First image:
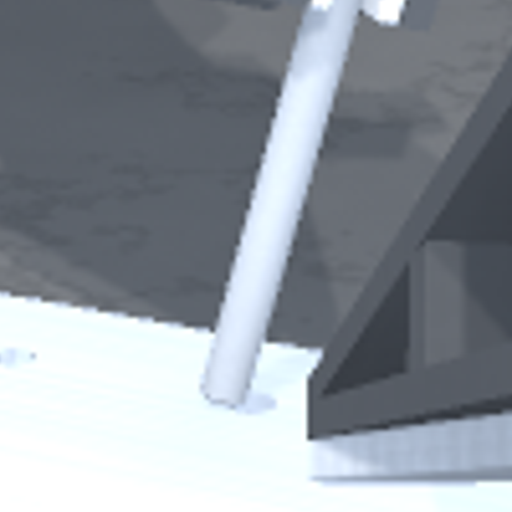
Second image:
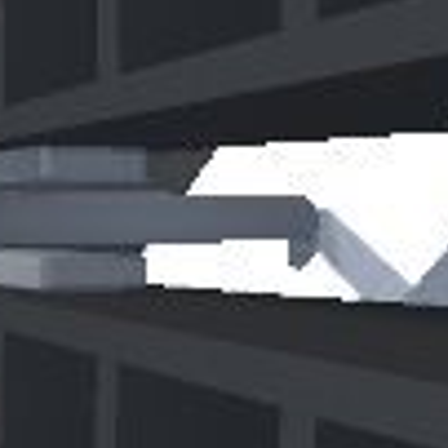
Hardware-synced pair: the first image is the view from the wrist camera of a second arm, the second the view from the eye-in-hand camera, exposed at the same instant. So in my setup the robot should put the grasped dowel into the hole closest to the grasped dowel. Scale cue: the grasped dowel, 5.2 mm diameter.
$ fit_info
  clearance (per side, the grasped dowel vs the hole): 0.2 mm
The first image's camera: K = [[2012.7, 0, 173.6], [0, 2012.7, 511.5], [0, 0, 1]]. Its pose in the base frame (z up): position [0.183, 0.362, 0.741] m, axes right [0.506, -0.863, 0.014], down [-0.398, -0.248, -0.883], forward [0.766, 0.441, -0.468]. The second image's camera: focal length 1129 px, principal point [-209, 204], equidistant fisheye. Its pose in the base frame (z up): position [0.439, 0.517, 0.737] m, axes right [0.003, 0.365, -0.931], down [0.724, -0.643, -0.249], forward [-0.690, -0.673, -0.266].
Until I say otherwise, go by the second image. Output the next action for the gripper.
Swing the grasped dowel's back end 13.9 degrees up in the image, pivoting on its tip. Move the grasped dowel 3 mm down in the image. Then guide it straight in.
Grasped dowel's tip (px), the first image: [221, 397]
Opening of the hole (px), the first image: [251, 402]
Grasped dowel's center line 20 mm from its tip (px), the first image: [271, 224]
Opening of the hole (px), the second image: [302, 246]
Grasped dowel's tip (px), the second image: [307, 219]
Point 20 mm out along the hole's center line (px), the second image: [168, 203]
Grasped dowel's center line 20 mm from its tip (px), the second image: [167, 218]
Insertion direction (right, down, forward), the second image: [0.93, 0.25, 0.27]
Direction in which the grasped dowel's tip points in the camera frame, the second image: [0.96, 0.01, 0.26]
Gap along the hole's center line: 1 mm
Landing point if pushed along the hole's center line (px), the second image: [311, 220]
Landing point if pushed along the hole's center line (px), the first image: [221, 403]
